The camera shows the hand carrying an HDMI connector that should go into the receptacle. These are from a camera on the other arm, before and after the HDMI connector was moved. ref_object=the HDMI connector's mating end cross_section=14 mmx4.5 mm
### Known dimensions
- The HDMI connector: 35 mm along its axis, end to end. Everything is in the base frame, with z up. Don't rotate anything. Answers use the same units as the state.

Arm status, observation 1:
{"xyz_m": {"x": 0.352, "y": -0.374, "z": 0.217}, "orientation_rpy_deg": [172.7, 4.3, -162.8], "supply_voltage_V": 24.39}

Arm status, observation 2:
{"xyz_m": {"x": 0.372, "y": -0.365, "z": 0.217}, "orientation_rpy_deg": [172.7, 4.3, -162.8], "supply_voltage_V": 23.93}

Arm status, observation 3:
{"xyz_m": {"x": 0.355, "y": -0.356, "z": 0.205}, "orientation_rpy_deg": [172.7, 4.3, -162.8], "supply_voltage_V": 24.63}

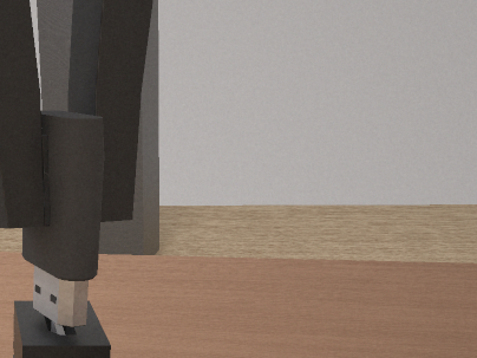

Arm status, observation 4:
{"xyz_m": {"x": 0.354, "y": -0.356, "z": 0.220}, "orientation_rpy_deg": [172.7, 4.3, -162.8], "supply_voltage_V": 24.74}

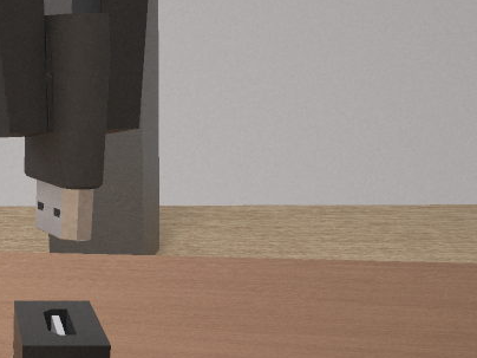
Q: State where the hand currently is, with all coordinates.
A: {"x": 0.354, "y": -0.356, "z": 0.220}
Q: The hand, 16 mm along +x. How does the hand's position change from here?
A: {"x": 0.016, "y": 0.000, "z": 0.000}
